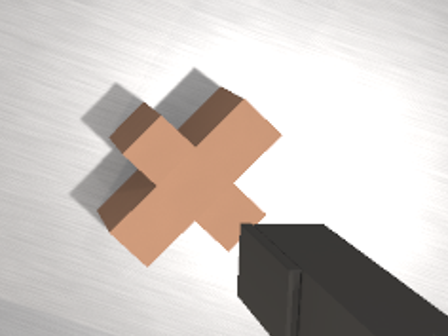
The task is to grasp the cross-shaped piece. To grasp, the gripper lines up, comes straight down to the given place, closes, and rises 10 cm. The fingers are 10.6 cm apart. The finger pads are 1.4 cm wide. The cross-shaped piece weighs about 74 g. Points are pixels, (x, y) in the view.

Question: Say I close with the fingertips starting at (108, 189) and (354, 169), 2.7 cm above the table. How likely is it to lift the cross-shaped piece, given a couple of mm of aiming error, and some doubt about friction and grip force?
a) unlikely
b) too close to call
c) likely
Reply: b
